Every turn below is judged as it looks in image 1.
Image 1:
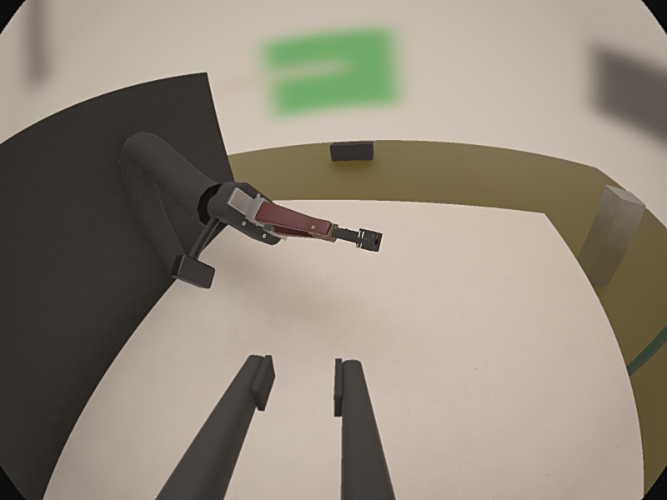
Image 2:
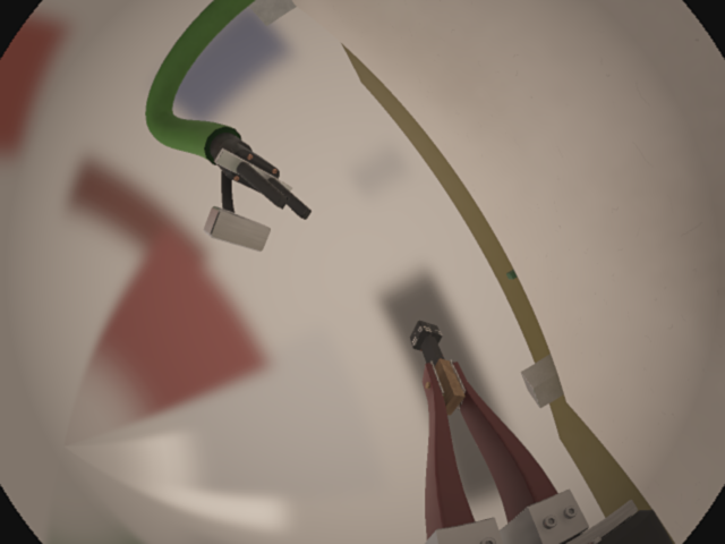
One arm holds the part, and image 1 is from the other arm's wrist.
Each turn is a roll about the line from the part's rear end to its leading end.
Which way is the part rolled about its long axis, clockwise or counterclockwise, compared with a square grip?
counterclockwise
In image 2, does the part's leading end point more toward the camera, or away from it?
away
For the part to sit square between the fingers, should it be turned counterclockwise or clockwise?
clockwise
